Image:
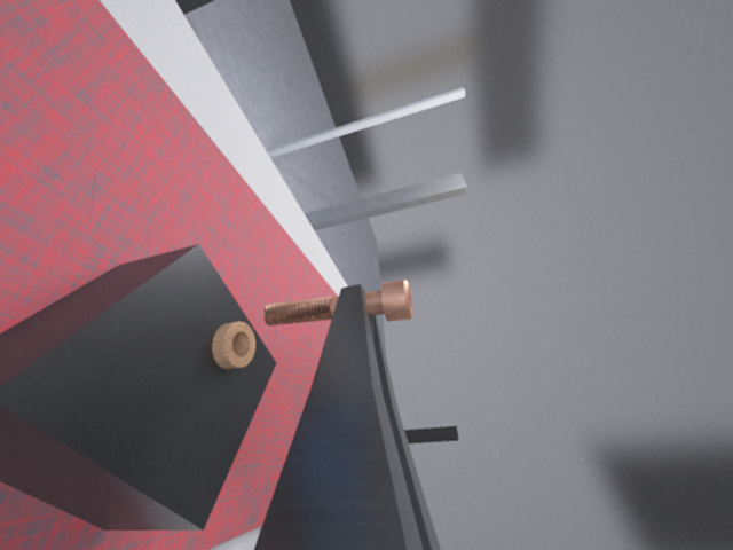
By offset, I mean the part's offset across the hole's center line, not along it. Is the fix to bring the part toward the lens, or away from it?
Toward the lens, 6.2 mm.

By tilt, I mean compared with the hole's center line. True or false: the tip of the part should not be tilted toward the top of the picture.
True

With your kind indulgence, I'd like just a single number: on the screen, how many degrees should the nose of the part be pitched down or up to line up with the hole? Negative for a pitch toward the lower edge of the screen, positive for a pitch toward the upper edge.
-4°

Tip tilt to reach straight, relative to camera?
2° toward the camera.

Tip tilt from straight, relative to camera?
2° away from the camera.

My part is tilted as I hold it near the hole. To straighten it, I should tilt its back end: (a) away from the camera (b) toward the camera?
a

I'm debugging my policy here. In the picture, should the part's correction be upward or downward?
Downward

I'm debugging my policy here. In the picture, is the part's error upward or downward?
Upward
